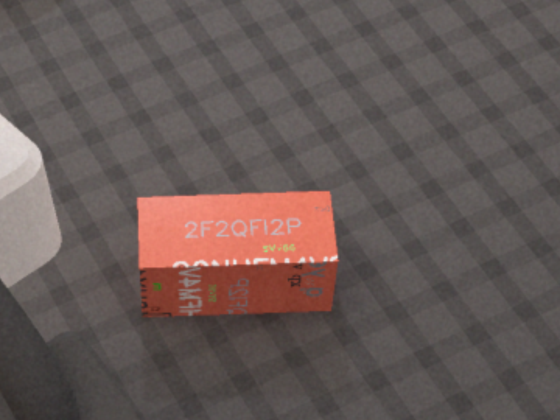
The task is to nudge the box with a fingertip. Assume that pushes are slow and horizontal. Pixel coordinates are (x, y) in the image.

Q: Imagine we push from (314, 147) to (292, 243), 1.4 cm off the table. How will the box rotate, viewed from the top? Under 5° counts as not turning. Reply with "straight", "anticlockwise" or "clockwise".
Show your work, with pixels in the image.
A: In the image, it goes mostly down.
The center of mass is at (235, 254).
The push's line passes right of the center of mass.
Pushing down, right of the center of mass, turns it clockwise.
Answer: clockwise
